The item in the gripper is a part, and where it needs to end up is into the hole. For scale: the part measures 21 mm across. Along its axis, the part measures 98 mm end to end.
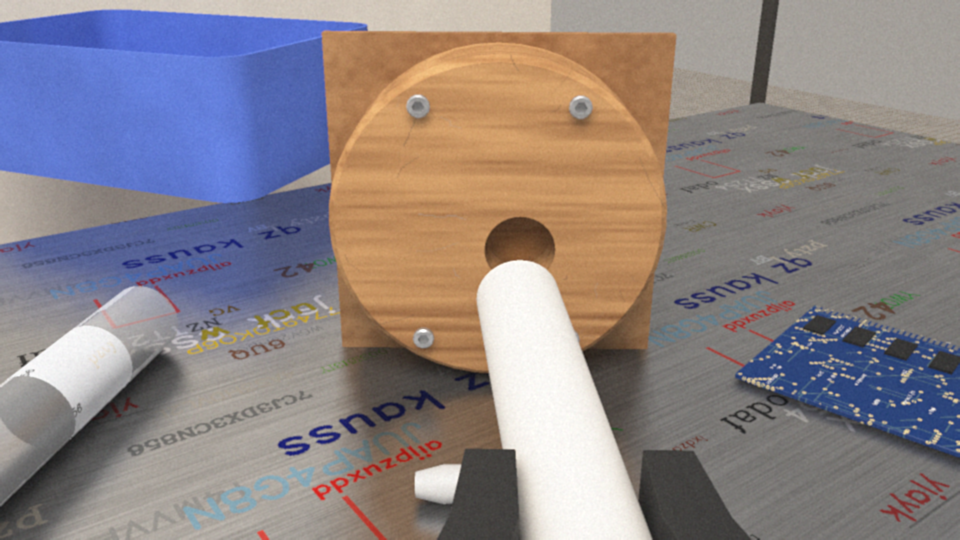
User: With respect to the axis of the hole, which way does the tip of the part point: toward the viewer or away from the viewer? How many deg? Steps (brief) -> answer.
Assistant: If it were straight, the part would be seen about 25° from end-on
It's seen about 29° from end-on
Its tail end leans 29 - 25 = 4° away from the viewer, so its tip points toward the viewer
So: Toward, 4 degrees

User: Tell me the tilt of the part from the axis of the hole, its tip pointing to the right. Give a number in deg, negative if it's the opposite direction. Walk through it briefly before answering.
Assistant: Tip at [517, 297]
50 mm back along its center line: [548, 411]
If it were straight, that would be at [526, 402]
The difference has a component of 21.7 px to the right
At about 4.96 px/mm, that's 21.7 / 4.96 = 4.4 mm
Its tail end leans asin(4.4 / 50) = 5° that way, so its tip points to the left
So: -5

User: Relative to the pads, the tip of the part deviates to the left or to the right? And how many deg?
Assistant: Left, 5 degrees

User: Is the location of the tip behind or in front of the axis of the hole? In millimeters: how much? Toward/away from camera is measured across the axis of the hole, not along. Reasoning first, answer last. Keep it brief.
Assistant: Tip at [517, 297], hole at [519, 250]
Gap along the axis ≈ 42.0 mm
Pushed straight in, it lands at [512, 239]
Its miss has a component of 11.7 px toward the viewer
Scale that way ≈ 3.09 px/mm
Offset = 11.7 / 3.09 = 3.8 mm
So: In front, 3.8 mm

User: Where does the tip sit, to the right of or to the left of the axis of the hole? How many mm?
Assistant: Left, 1.8 mm

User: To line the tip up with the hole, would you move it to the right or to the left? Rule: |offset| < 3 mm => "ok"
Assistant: ok
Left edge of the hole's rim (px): [484, 253]
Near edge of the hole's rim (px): [516, 216]
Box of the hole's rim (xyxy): [484, 217, 555, 282]
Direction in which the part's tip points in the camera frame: [-0.09, -0.43, 0.90]
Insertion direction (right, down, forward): [0.01, -0.39, 0.92]
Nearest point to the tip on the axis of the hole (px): [525, 310]
